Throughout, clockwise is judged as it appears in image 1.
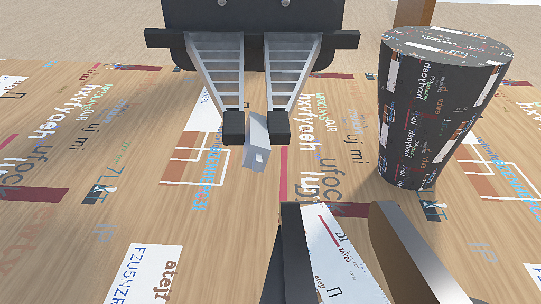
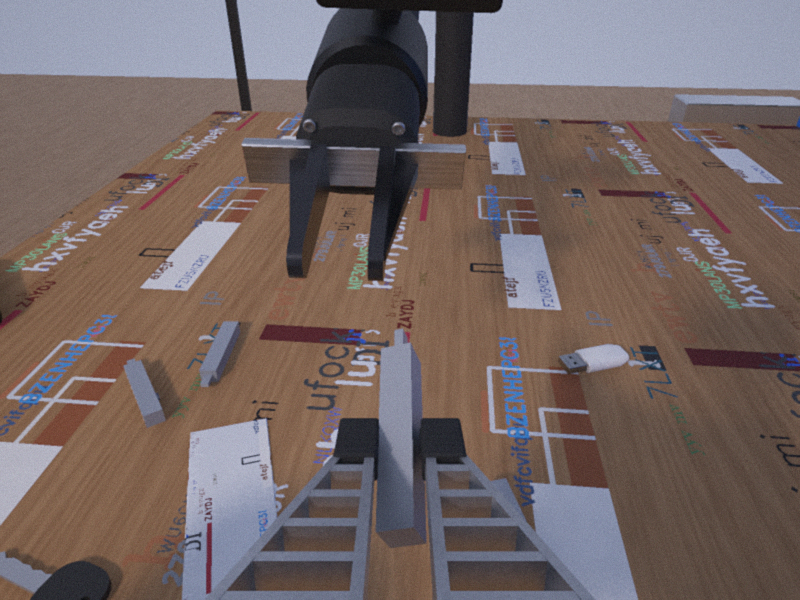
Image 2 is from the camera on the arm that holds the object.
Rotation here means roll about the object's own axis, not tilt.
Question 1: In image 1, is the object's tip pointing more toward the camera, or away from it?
Toward
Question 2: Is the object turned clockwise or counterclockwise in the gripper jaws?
Clockwise
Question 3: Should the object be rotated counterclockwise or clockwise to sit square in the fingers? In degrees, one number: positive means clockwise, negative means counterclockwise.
-18
